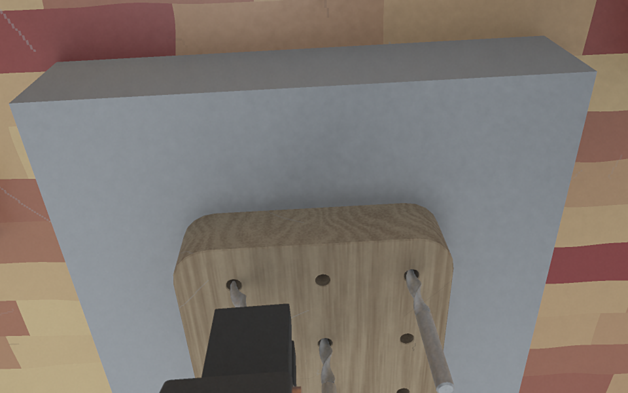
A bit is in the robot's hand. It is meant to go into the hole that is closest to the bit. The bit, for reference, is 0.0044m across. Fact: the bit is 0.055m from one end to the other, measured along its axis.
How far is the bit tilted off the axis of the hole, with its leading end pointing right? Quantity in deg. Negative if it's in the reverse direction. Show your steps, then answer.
Leading end at (233, 287)
10 mm back along its center line: (242, 304)
If it were straight, that would be at (230, 310)
The difference has a component of 10.7 px right
At about 3.53 px/mm, that's 10.7 / 3.53 = 3.0 mm
Its rear end leans asin(3.0 / 10) = 17° that way, so its leading end points left
=> -17
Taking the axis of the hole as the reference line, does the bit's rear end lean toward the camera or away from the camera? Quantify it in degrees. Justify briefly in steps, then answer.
Leading end at (233, 287)
10 mm back along its center line: (242, 304)
If it were straight, that would be at (230, 310)
The difference has a component of 5.6 px toward the camera
At about 2.61 px/mm, that's 5.6 / 2.61 = 2.1 mm
Its rear end leans asin(2.1 / 10) = 12° that way, so its leading end points away from the camera
=> 12 degrees toward
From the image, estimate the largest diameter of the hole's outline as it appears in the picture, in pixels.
15
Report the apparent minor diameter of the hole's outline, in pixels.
12
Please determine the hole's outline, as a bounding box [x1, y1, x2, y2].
[226, 279, 241, 291]
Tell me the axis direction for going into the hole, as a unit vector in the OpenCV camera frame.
[-0.03, -0.53, 0.85]
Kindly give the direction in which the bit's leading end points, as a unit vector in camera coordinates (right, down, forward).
[-0.36, -0.35, 0.86]
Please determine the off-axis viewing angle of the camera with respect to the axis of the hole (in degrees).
41
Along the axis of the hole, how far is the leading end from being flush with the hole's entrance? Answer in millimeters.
0.7 mm
